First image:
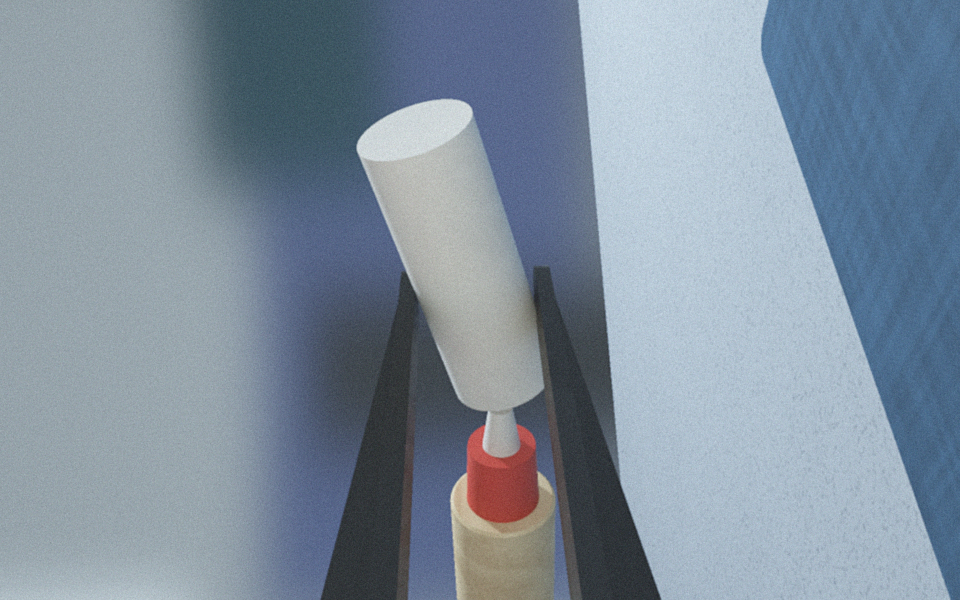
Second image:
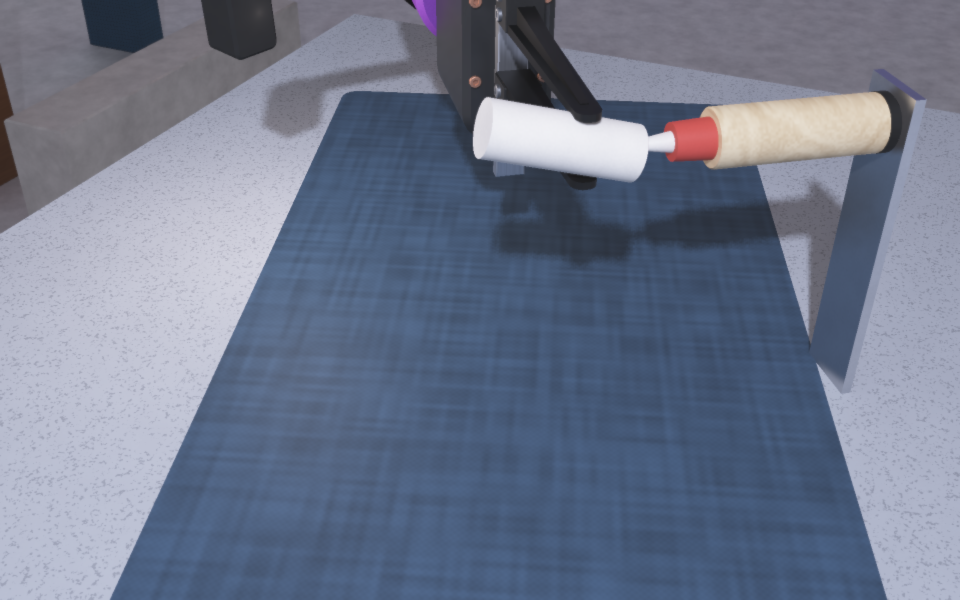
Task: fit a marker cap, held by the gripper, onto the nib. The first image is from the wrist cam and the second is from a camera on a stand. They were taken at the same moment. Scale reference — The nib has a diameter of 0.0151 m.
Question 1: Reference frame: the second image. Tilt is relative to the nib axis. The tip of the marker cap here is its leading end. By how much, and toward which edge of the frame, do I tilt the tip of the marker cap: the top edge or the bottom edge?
13.6° toward the top edge
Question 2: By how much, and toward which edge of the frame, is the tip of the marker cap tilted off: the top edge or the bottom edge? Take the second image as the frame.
13.6° toward the bottom edge
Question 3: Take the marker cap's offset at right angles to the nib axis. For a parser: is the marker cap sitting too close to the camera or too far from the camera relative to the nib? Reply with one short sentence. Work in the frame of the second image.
It is too close to the camera.
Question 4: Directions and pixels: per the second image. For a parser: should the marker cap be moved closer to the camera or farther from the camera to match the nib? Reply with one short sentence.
It should be moved farther from the camera.
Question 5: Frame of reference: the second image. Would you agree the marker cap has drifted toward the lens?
Yes
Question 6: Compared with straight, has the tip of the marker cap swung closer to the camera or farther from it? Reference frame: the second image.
farther
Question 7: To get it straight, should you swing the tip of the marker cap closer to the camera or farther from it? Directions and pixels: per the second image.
closer
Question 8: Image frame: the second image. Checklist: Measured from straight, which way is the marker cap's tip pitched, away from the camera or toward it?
The tip is pitched 6.0° away from the camera.
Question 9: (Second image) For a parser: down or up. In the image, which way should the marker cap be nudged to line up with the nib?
up
